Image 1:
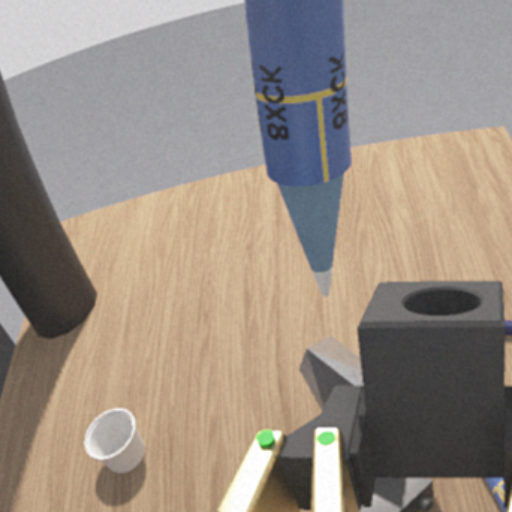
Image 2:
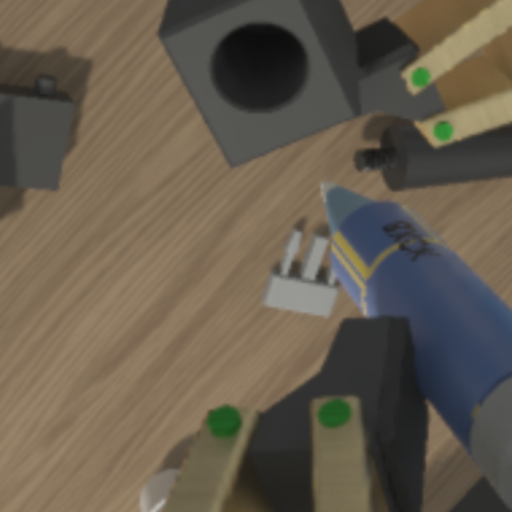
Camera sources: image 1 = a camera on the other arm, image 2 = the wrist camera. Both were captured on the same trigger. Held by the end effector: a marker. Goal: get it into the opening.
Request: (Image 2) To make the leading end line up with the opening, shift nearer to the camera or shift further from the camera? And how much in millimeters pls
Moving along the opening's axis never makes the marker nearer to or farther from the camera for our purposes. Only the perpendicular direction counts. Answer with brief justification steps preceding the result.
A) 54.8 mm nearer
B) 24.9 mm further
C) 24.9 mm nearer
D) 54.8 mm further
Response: Image 2: leading end at (325, 185), opening at (260, 68)
Image 1: leading end at (325, 294), opening at (442, 300)
Let g be the gap along the axis, d the offset away from image 2's camera, and s the offset to the right in image 2
s ≈ 13.9 mm
In image 2 it looks 22.6 mm out along the axis: 0.42 g + 0.9 d - 0.07 s = 22.6
In image 1 it looks 2.8 mm out along the axis: 0.93 g + 0.18 d - 0.31 s = 2.8
Solving: g = 2.8 mm, d = 24.9 mm
Answer: C
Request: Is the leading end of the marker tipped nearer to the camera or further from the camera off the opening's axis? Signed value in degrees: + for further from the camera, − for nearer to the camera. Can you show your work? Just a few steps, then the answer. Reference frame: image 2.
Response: Leading end at (325, 185)
50 mm back along its center line: (406, 281)
If it were straight, that would be at (329, 337)
The difference has a component of 47.1 px nearer to the camera
At about 4.78 px/mm, that's 47.1 / 4.78 = 9.9 mm
Its back end leans asin(9.9 / 50) = 11° that way, so its leading end points further from the camera
Answer: 11
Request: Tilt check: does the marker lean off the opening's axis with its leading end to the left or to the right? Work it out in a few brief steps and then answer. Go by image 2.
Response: Leading end at (325, 185)
50 mm back along its center line: (406, 281)
If it were straight, that would be at (329, 337)
The difference has a component of 75.1 px to the right
At about 5.92 px/mm, that's 75.1 / 5.92 = 12.7 mm
Its back end leans asin(12.7 / 50) = 15° that way, so its leading end points to the left
Answer: left
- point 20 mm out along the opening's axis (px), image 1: (440, 219)
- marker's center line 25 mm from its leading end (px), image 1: (313, 207)
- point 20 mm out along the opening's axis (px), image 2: (255, 114)
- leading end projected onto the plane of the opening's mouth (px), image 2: (324, 178)
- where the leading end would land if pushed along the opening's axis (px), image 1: (326, 305)
